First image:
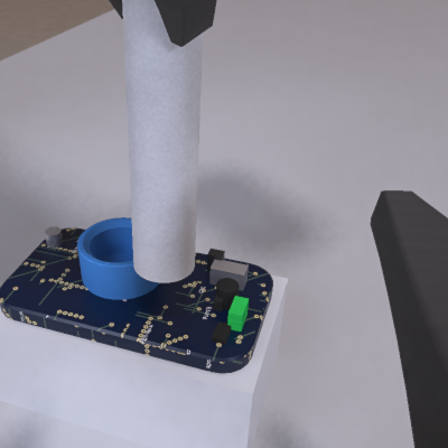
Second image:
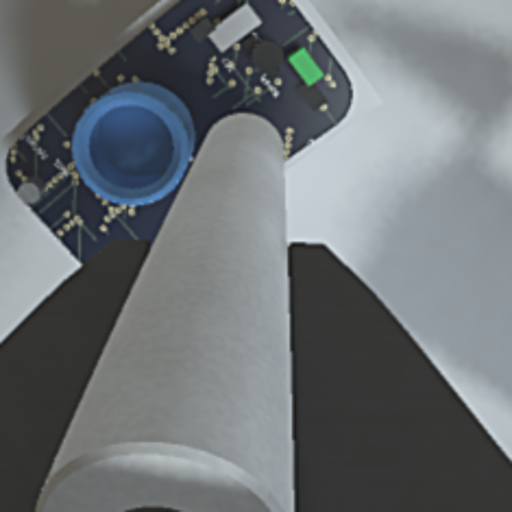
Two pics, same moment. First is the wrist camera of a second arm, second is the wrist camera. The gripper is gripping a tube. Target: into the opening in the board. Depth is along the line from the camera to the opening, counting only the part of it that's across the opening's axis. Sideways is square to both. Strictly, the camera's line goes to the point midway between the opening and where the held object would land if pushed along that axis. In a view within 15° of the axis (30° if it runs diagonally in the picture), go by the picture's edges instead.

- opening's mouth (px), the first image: (119, 240)
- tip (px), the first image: (164, 263)
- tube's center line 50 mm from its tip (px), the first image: (163, 86)
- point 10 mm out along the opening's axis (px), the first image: (117, 213)
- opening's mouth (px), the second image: (129, 149)
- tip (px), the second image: (243, 153)
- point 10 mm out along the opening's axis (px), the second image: (120, 161)
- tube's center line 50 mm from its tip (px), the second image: (227, 229)
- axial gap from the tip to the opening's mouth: 6.9 mm
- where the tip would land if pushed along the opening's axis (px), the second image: (244, 145)
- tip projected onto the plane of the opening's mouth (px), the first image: (164, 282)

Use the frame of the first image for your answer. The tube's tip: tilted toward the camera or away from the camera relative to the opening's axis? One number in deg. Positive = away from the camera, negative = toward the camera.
-1.3

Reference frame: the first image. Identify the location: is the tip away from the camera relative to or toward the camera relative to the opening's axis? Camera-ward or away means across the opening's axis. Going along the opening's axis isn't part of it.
toward

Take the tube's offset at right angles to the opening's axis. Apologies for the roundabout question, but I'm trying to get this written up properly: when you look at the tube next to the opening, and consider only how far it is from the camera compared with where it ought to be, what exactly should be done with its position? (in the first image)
Move it farther from the camera

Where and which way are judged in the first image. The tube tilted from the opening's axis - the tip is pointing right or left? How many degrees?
left, 1.2 degrees

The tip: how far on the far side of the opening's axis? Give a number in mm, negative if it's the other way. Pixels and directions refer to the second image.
-12.0

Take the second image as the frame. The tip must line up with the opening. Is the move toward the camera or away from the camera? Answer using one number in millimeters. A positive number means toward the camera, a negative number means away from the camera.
-12.0

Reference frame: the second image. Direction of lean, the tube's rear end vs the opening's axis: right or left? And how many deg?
left, 1.2 degrees
